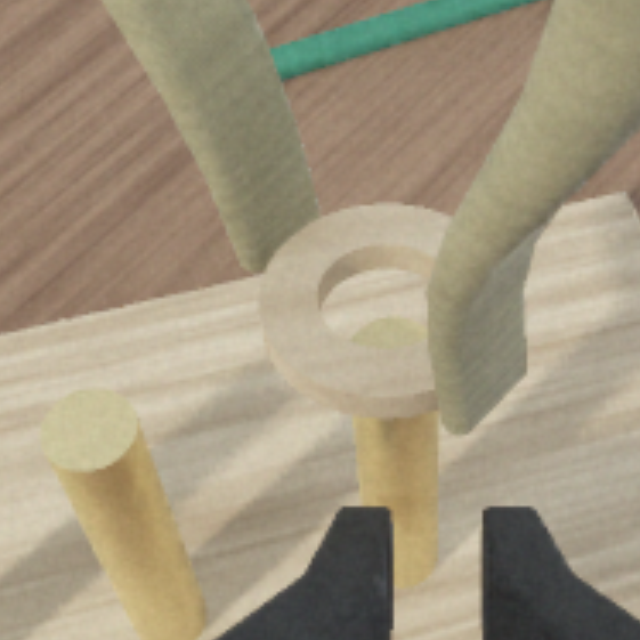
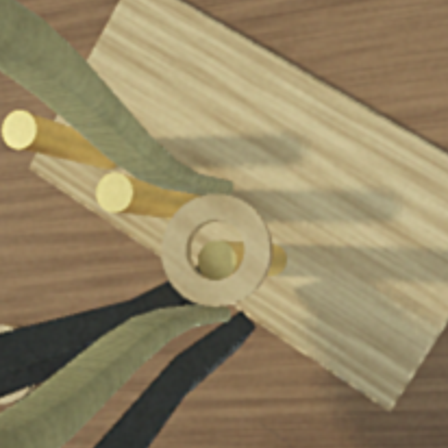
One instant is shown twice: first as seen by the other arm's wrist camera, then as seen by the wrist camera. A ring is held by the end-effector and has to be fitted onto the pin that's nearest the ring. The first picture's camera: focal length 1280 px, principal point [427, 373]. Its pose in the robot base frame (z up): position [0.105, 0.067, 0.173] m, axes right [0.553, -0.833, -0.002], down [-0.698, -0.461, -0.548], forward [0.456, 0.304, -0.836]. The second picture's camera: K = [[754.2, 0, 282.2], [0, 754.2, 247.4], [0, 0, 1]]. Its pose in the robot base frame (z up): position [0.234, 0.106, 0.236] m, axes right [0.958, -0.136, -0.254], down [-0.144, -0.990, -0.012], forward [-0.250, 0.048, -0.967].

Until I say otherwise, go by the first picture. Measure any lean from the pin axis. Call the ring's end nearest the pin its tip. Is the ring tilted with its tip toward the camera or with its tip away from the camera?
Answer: It's tilted 4° with its tip toward the camera.
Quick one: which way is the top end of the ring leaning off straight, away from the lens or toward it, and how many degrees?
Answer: Away from the lens, 4°
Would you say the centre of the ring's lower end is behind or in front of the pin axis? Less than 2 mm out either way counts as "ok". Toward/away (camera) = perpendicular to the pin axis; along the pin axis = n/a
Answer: Behind
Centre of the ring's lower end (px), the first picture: [386, 318]
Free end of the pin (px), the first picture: [393, 354]
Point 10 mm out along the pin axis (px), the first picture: [390, 301]
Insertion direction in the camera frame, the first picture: [0.00, 0.55, 0.84]
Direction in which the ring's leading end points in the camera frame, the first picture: [-0.01, 0.61, 0.79]
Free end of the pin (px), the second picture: [216, 260]
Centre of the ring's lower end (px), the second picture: [219, 250]
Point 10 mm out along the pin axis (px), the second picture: [202, 260]
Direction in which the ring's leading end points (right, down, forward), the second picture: [0.19, 0.05, 0.98]
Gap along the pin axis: 2.8 mm
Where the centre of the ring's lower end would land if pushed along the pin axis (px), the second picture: [223, 250]
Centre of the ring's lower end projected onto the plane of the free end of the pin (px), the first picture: [387, 333]
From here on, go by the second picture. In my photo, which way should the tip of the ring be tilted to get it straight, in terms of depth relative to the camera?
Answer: Toward the camera
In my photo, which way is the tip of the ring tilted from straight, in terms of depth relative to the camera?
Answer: Away from the camera
